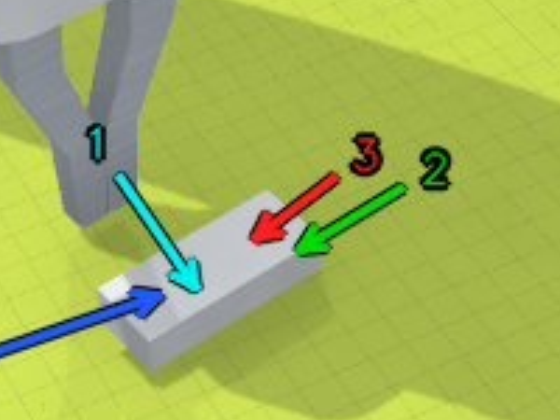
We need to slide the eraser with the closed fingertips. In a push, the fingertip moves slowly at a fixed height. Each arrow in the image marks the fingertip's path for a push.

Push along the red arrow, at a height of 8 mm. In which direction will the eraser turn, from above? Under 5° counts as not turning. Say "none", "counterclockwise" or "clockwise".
none
